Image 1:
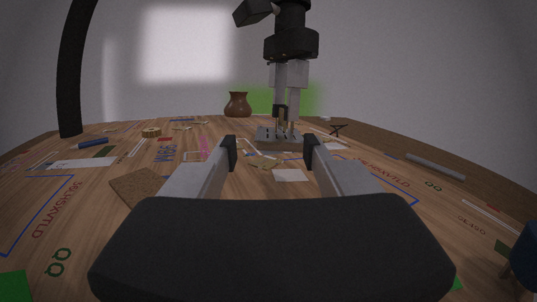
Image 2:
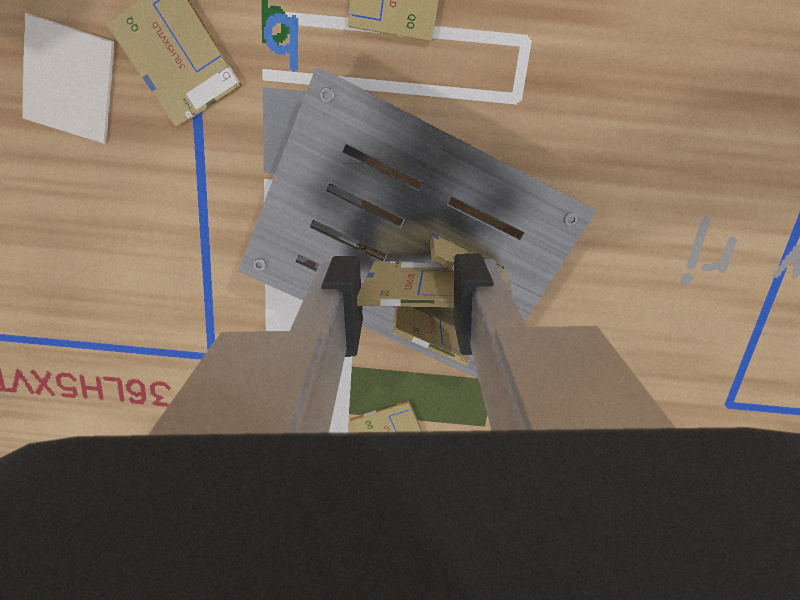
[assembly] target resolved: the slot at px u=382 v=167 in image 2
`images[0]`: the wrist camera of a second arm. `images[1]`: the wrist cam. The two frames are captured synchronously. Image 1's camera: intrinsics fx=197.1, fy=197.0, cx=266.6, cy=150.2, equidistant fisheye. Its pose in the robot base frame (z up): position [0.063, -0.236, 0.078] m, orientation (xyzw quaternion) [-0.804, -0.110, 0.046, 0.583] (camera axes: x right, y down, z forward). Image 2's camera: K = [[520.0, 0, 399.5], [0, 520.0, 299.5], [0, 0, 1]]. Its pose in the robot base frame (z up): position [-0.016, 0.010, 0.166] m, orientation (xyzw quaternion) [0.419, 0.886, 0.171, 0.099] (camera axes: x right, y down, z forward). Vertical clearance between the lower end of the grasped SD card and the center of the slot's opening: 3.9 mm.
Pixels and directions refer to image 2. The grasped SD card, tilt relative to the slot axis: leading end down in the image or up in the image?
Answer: Down

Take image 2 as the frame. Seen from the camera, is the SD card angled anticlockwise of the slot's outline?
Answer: Yes

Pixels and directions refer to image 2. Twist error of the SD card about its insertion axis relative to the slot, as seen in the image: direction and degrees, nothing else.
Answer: counterclockwise 27°

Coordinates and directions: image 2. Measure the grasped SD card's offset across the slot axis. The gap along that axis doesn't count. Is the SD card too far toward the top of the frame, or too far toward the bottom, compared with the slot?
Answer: Too far toward the bottom
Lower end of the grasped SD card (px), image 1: (282, 130)
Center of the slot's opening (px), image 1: (267, 135)
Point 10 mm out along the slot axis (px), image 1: (268, 128)
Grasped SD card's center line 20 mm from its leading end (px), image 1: (283, 117)
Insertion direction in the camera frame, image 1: [-0.05, 0.95, 0.32]
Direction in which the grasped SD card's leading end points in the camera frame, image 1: [-0.05, 0.92, 0.38]
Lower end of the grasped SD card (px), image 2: (413, 264)
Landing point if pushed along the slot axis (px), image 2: (414, 260)
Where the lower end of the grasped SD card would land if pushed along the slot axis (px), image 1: (282, 133)

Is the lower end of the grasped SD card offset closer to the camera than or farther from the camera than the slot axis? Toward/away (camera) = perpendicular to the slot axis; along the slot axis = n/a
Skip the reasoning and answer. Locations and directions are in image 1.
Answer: Farther
